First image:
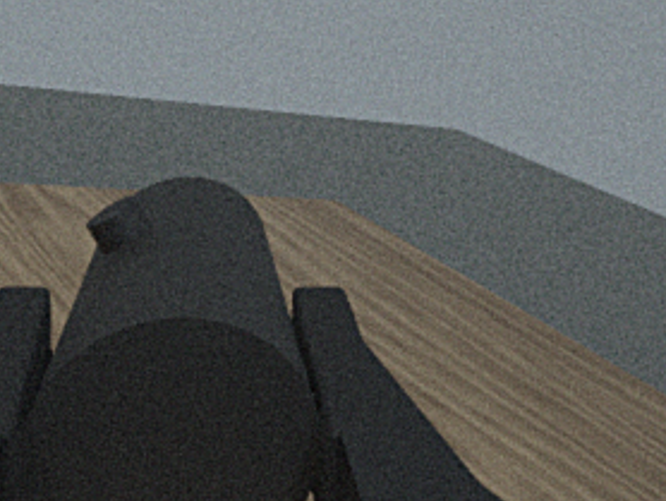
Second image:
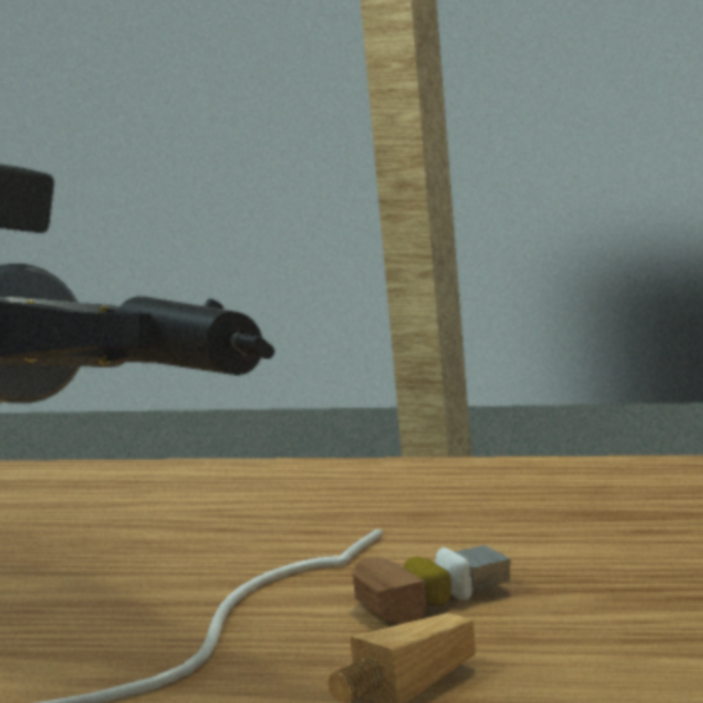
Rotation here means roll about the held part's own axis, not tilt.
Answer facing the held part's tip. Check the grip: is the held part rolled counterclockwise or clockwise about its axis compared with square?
clockwise
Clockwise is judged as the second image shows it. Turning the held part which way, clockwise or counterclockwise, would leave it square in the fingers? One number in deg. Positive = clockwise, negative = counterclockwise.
-31
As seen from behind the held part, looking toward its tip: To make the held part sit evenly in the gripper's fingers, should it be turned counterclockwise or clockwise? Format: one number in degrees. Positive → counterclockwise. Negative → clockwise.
-31
